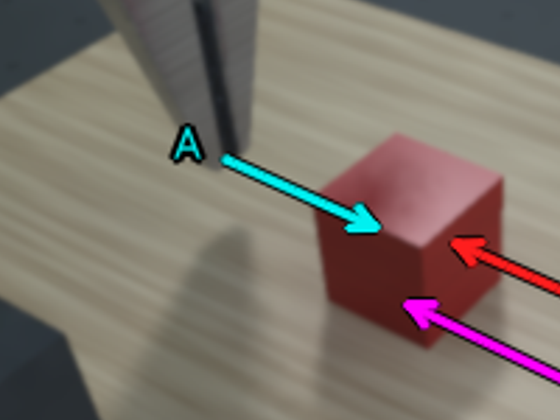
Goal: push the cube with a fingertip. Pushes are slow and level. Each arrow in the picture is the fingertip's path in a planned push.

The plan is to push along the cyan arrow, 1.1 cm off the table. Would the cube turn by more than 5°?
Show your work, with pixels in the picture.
The push goes from [226, 159] to [374, 227].
In the picture, it goes mostly right.
The center of mass is at [411, 240]. Projected to the push's height, it's at [412, 244].
The push's line passes through the center of mass.
Pushing right, through the center of mass, slides it with almost no turn.
Answer: No.
